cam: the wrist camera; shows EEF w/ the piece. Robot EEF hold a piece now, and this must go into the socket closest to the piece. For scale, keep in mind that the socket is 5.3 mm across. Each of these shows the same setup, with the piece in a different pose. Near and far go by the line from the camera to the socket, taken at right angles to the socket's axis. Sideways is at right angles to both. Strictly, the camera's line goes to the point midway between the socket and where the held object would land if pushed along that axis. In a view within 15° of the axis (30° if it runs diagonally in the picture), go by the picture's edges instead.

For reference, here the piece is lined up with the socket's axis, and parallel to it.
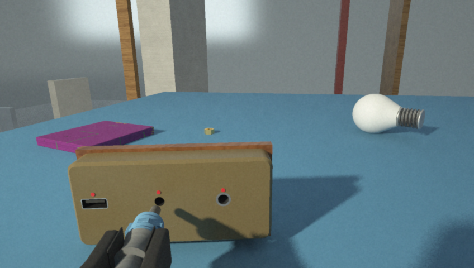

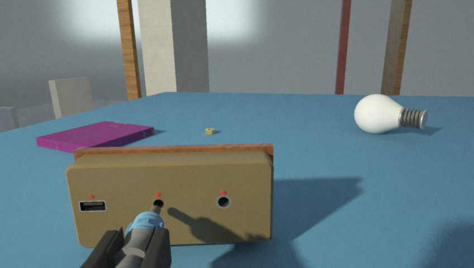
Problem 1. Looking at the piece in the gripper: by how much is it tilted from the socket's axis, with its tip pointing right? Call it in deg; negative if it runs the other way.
-0.2

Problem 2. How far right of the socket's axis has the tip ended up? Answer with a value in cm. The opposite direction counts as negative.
-0.01

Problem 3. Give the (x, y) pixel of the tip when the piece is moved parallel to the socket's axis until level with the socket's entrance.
(158, 204)

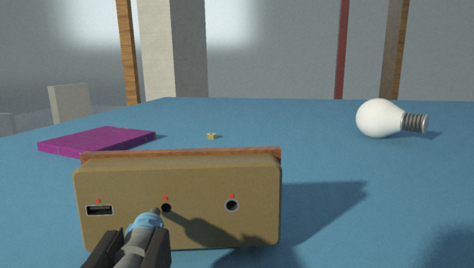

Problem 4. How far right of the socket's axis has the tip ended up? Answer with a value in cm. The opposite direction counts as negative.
-0.41

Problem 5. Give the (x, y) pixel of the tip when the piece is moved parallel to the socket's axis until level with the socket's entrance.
(157, 207)

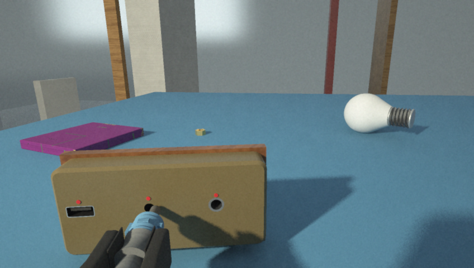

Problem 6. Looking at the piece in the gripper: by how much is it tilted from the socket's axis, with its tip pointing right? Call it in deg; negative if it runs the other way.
1.8

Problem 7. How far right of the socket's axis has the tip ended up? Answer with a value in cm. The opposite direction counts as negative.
0.32

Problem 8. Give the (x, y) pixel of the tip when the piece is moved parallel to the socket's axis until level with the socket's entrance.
(156, 207)

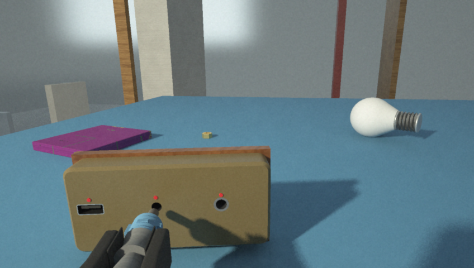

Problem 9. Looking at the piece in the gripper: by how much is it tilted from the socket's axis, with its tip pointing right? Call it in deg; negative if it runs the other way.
-0.2

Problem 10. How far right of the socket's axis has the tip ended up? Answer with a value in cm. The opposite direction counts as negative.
0.00

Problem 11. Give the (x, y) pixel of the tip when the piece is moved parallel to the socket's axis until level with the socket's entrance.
(156, 206)

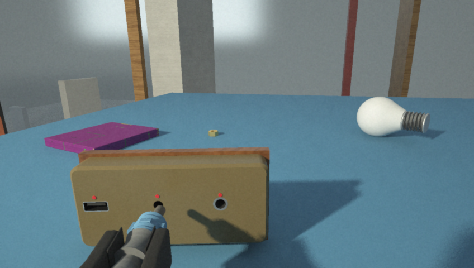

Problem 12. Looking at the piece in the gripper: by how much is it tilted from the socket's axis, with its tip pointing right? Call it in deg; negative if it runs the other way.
2.5

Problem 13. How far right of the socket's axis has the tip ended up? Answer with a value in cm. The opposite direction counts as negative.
0.21

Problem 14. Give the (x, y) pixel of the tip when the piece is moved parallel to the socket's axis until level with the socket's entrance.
(165, 198)

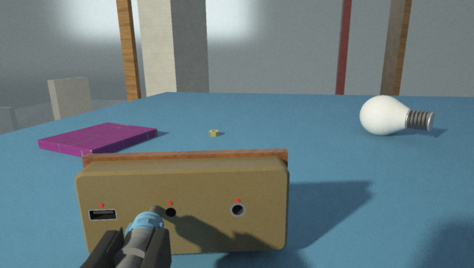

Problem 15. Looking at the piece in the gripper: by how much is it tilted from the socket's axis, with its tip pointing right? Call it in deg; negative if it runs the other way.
-0.1

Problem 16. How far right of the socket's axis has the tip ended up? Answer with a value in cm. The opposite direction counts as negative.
-0.75

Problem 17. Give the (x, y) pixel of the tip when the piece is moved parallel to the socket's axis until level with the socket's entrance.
(155, 209)

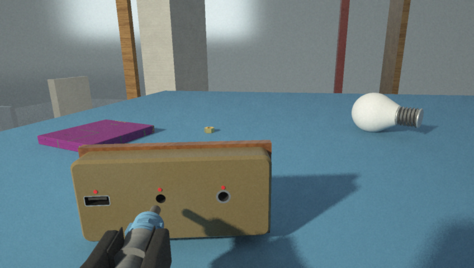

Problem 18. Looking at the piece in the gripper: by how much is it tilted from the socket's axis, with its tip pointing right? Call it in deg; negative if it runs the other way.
0.0

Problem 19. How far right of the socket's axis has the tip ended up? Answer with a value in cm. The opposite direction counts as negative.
-0.01

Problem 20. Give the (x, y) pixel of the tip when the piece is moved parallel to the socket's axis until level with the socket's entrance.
(160, 198)
